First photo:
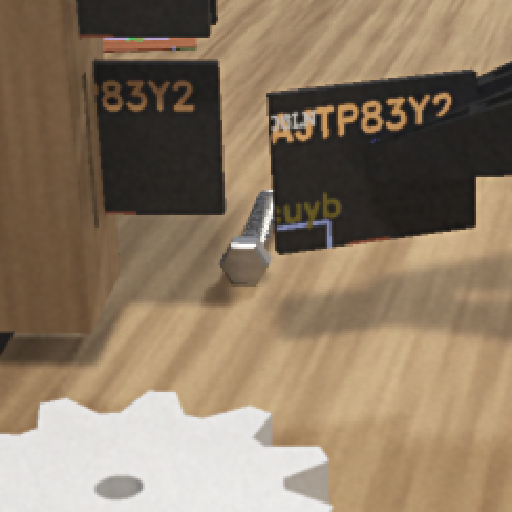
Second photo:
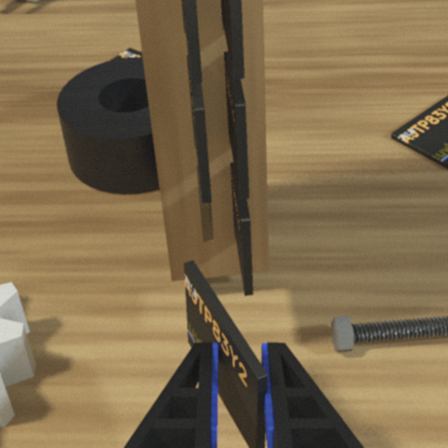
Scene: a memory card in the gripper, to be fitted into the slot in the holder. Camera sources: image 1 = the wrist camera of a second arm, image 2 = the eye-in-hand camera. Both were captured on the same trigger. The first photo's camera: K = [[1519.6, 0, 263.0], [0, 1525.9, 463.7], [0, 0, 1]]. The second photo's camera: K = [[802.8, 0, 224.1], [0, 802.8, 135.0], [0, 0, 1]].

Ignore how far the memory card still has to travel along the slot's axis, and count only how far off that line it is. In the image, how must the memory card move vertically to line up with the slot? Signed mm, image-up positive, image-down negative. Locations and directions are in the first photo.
+3 mm
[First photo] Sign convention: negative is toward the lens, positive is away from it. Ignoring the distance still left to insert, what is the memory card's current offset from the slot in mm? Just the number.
-5
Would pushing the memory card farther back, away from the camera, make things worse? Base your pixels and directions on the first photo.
No
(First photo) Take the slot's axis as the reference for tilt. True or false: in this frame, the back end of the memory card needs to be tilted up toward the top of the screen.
False
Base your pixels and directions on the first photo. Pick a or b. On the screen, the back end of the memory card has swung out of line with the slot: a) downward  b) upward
b
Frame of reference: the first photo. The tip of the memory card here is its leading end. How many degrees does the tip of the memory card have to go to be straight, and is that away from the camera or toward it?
19.5°, away from the camera
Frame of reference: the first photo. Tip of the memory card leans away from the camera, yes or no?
No
